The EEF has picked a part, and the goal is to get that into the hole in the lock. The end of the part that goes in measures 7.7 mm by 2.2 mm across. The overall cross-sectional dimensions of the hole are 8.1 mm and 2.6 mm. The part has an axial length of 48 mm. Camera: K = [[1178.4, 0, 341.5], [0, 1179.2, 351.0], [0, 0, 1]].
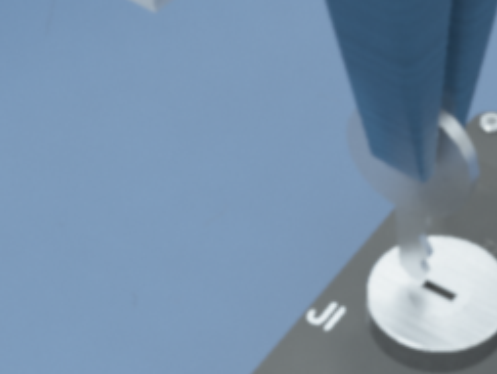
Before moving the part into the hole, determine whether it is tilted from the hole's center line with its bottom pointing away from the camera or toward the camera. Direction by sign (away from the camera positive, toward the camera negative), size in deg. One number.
-3
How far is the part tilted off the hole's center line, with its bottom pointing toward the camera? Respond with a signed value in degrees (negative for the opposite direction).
+3
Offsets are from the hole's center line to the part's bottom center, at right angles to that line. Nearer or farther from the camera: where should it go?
nearer
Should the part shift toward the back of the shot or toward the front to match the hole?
Toward the front
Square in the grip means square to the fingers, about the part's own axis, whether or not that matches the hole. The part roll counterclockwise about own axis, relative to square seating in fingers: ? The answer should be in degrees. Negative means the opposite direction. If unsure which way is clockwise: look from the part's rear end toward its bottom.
+6
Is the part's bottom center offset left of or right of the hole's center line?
left
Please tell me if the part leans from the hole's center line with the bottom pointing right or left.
right
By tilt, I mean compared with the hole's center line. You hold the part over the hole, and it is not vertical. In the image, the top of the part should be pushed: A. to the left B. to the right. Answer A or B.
B
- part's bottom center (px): [417, 276]
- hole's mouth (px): [439, 290]
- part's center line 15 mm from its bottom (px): [415, 226]
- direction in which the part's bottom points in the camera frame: [0.09, 0.63, 0.78]
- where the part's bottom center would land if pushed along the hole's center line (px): [417, 286]
